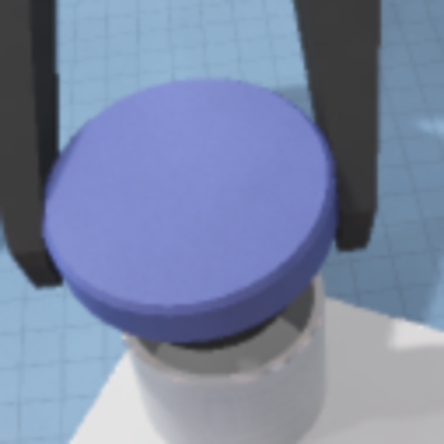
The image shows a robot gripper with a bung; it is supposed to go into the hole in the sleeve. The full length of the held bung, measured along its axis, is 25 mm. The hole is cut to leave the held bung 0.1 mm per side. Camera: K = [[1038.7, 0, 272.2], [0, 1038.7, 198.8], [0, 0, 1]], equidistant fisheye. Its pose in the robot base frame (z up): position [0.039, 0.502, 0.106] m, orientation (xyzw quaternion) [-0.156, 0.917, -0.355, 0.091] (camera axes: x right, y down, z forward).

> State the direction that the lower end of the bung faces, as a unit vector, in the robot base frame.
[-0.02, -0.11, -0.99]
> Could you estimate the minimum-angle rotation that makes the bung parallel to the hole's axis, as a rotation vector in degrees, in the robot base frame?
[6, -1, 0]
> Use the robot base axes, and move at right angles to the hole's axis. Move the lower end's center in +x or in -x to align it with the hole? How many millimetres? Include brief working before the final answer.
Move right ≈ 0.9 mm, along [-0.87, -0.49, 0.00]
Move away from the camera ≈ -1.4 mm, along [0.49, -0.87, 0.00]
x: 0.9 × -0.87 + -1.4 × 0.49 = -1.5 mm
Final answer: 1.5 mm -x
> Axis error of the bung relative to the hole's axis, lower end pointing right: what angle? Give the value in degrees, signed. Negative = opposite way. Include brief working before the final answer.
Lower end at (211, 275)
20 mm back along its center line: (189, 202)
If it were straight, that would be at (197, 191)
The difference has a component of 9.7 px left
At about 6.75 px/mm, that's 9.7 / 6.75 = 1.4 mm
Its back end leans asin(1.4 / 20) = 4° that way, so its lower end points right
Final answer: 4
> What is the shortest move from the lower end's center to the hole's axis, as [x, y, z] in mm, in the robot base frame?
[-1.5, 0.7, 0.0]
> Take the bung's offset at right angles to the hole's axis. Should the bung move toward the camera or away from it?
toward
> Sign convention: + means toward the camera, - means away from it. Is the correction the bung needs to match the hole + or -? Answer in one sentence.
The correction is +.
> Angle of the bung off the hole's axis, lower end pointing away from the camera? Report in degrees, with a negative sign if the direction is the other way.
5
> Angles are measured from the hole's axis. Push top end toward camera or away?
away
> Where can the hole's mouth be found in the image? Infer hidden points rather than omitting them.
(220, 297)
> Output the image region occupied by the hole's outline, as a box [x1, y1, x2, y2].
[127, 226, 314, 376]
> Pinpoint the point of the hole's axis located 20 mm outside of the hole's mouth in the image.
(207, 216)
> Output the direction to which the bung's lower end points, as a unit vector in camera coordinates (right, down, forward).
[0.11, 0.60, 0.79]
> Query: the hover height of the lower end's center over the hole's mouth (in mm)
4.2
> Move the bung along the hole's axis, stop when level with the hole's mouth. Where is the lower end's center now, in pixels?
(213, 291)
